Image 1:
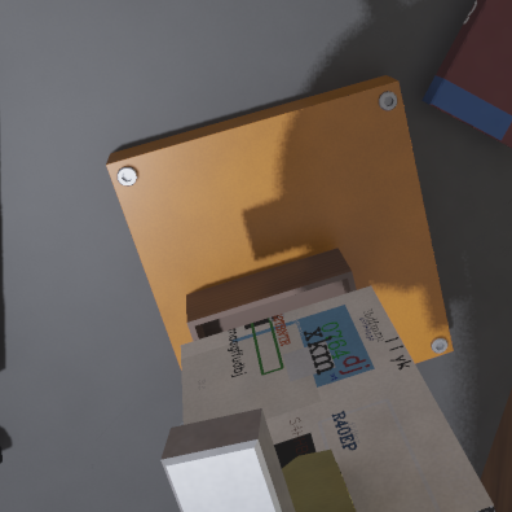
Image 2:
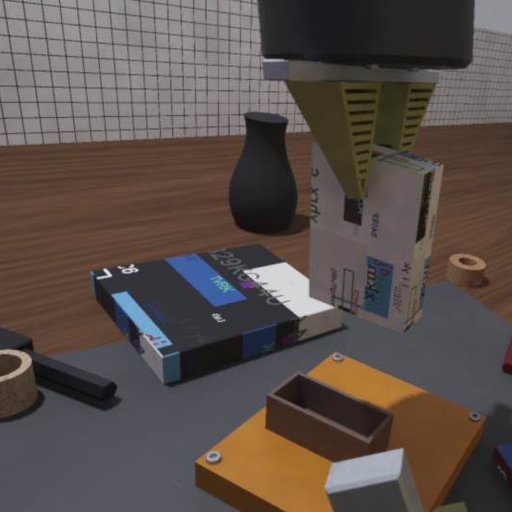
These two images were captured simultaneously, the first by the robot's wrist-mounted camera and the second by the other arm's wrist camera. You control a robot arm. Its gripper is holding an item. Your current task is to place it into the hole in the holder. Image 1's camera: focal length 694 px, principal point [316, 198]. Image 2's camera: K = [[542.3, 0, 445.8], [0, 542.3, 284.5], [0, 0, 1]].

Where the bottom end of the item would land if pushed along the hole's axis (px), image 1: [265, 273]
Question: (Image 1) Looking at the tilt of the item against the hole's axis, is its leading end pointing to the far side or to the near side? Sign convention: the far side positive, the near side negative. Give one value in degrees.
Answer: -4.0
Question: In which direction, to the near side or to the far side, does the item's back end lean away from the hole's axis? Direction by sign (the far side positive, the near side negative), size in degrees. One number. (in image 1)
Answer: 4.0
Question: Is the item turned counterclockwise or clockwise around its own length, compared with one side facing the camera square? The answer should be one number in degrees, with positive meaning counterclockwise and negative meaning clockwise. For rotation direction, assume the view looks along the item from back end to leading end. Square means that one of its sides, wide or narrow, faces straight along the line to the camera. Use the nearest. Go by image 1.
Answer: 0.8
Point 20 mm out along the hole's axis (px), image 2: [334, 371]
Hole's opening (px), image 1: [279, 327]
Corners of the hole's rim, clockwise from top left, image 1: [194, 326], [347, 278], [360, 328], [211, 376]
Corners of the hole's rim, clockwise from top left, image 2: [272, 394], [298, 374], [388, 415], [367, 439]
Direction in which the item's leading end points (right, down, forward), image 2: [-0.15, 0.86, 0.49]
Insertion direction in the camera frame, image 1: [-0.19, -0.30, 0.93]
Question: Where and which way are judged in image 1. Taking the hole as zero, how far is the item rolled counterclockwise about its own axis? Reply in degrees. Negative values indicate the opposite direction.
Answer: 0.0
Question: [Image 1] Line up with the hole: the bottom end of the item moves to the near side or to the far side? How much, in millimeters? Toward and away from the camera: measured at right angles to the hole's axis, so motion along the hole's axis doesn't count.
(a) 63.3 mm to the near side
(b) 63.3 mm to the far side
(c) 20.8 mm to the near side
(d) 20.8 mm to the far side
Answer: d
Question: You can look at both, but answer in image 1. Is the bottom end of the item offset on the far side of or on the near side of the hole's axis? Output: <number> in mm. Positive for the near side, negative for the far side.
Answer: 20.8
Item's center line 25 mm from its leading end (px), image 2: [368, 261]
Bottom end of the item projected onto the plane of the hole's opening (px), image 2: [354, 383]
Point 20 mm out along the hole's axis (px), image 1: [288, 357]
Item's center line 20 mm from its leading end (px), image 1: [298, 389]
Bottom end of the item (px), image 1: [285, 343]
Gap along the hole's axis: 46.6 mm
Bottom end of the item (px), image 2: [364, 306]
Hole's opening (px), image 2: [330, 404]
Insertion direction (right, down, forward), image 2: [-0.18, 0.88, 0.44]
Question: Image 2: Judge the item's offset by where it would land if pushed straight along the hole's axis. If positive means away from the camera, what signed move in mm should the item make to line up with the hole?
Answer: -17.9 mm
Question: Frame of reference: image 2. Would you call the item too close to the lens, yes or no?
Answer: No
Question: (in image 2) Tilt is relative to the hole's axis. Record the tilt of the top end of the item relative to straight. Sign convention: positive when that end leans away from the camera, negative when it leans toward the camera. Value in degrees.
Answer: -3.3°
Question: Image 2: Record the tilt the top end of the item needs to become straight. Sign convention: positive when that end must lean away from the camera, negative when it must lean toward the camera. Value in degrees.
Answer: 3.3°
